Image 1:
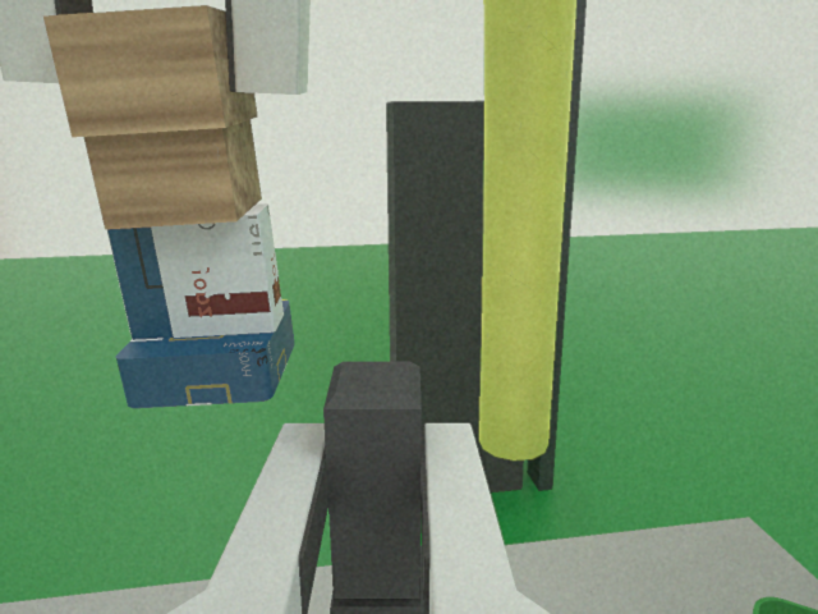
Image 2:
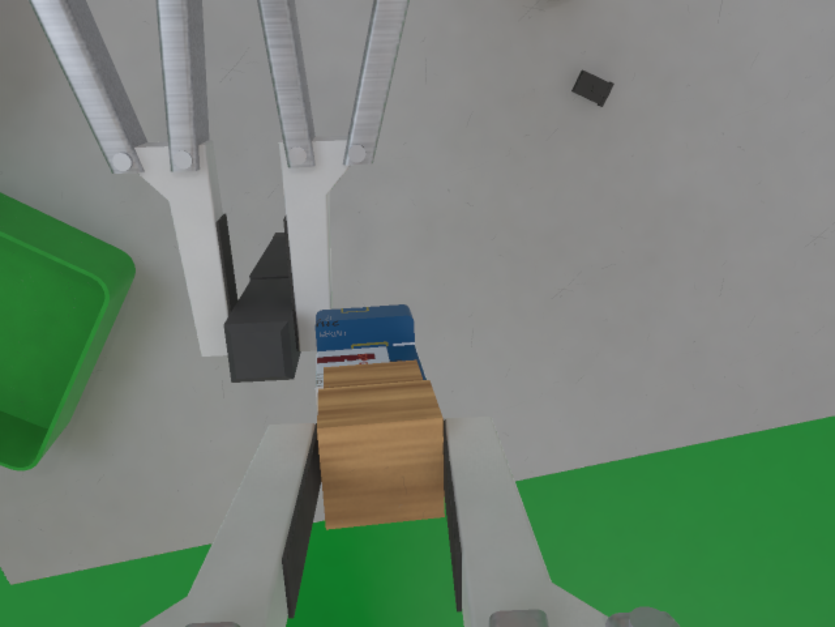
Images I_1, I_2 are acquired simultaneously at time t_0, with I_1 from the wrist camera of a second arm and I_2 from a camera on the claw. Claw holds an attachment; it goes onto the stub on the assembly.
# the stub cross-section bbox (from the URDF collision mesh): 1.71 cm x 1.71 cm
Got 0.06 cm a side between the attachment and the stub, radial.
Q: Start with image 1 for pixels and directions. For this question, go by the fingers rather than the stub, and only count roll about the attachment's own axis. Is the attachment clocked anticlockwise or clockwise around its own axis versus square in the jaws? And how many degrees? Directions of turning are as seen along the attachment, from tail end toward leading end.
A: 0.0 deg
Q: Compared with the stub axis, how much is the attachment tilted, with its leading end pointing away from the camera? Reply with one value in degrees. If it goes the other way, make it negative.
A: -0.7
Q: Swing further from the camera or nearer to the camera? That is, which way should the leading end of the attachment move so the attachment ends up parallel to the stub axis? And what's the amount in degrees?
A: Further, 0.7 deg
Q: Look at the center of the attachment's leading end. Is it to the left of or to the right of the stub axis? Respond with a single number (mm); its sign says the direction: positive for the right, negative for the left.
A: -28.3
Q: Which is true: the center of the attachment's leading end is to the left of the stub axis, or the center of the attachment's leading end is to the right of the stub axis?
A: Left
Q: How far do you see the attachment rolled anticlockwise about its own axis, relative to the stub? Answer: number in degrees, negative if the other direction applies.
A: 0.0
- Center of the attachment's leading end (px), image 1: (218, 372)
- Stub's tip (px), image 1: (374, 376)
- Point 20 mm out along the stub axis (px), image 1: (372, 273)
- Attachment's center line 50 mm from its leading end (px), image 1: (166, 86)
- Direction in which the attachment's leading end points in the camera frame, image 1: [0.06, 0.94, 0.35]
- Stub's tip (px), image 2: (258, 355)
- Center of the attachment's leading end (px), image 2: (365, 350)
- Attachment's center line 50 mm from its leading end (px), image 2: (379, 446)
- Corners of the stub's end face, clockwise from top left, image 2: (230, 333), (280, 331), (285, 376), (236, 378)
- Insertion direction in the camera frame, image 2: [-0.07, -0.33, 0.94]
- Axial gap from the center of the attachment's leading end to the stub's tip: 0.9 mm
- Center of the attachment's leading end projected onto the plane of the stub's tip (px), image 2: (365, 349)
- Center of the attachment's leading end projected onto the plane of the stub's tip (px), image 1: (219, 377)
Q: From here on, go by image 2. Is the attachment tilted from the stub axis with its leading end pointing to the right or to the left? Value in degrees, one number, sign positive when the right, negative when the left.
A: -3.4
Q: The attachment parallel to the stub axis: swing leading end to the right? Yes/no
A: Yes
